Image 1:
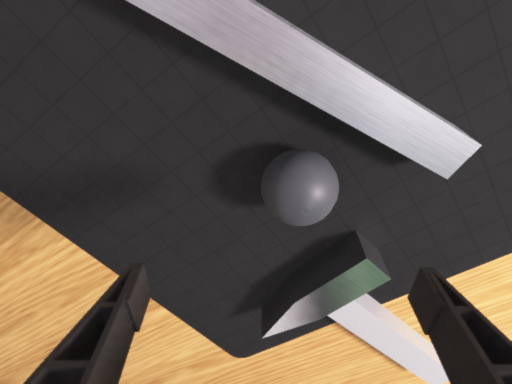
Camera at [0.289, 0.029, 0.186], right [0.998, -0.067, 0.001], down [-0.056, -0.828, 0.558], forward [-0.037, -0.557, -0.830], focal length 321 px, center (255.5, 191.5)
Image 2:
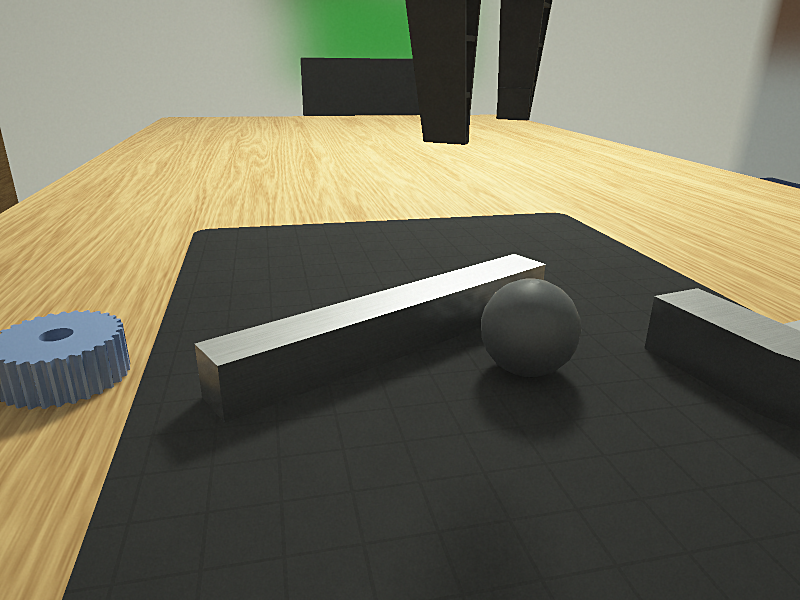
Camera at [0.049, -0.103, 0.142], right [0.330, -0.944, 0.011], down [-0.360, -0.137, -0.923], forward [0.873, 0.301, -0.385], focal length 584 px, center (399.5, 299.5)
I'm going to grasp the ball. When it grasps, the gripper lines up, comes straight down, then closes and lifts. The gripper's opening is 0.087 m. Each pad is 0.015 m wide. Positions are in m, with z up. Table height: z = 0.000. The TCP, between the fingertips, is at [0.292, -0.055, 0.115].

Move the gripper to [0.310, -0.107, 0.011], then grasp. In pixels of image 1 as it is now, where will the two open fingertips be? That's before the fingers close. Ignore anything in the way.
[235, 210] and [361, 212]

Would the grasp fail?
Yes.

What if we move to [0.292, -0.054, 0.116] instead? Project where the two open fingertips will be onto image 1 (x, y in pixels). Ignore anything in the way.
[146, 279] and [414, 283]
